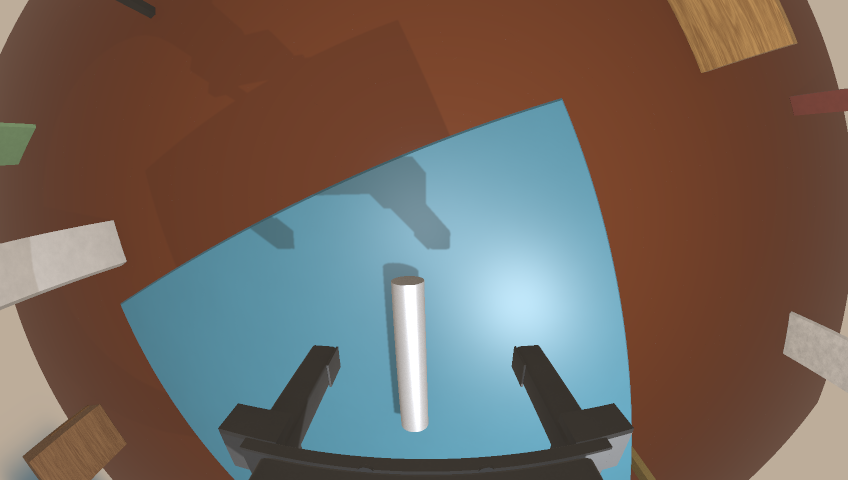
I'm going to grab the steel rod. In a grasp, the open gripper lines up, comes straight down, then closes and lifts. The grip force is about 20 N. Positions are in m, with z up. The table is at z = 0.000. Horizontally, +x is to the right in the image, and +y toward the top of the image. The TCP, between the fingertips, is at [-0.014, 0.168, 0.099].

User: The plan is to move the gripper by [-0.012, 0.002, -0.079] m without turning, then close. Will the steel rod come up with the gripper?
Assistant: No
